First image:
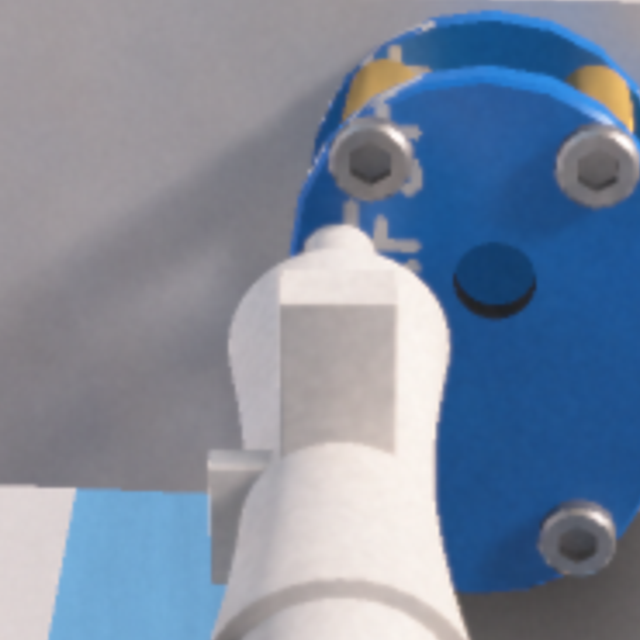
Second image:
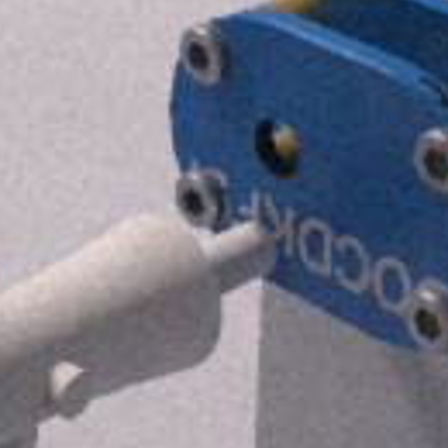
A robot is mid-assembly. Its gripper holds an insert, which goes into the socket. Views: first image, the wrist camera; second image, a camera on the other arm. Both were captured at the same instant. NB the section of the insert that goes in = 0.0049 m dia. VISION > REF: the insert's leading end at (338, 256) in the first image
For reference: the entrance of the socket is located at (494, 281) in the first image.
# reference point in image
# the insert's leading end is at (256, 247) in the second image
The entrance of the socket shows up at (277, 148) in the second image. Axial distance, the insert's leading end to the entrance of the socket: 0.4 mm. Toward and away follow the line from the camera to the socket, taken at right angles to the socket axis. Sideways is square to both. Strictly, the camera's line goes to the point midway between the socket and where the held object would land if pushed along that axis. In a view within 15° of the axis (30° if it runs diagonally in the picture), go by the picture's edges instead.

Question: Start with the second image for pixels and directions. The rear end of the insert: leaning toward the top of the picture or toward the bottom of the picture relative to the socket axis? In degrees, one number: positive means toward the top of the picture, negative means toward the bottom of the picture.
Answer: 1
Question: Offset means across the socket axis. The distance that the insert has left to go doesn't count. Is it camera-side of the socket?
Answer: No.
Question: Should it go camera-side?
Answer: Yes.
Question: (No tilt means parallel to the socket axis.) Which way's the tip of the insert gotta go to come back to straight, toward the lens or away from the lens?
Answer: Toward
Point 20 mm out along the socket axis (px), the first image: (487, 411)
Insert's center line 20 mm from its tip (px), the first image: (339, 403)
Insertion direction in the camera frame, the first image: [0.07, -0.44, 0.90]
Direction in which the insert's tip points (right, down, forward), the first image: [-0.01, -0.50, 0.87]
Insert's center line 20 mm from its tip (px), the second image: (108, 316)
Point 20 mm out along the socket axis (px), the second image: (115, 223)
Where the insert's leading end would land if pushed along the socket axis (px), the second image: (259, 246)
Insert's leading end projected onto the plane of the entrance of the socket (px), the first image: (339, 254)
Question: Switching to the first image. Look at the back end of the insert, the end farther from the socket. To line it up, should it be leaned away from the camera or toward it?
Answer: Toward it
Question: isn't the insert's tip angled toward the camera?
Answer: yes
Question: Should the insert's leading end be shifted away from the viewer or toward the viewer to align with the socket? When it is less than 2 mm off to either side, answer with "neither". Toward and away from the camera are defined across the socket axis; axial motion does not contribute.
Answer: neither
